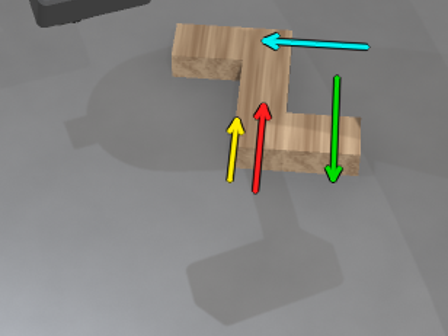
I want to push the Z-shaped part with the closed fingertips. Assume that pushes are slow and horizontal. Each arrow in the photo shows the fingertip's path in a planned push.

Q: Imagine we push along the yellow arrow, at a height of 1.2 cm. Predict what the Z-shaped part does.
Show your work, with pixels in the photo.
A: The push goes from (229, 180) to (236, 120).
In the photo, it goes mostly up.
The center of mass is at (263, 96).
The push's line passes left of the center of mass.
Pushing up, left of the center of mass, turns it clockwise.
Answer: It slides, and turns clockwise by about 10° (seen from above).
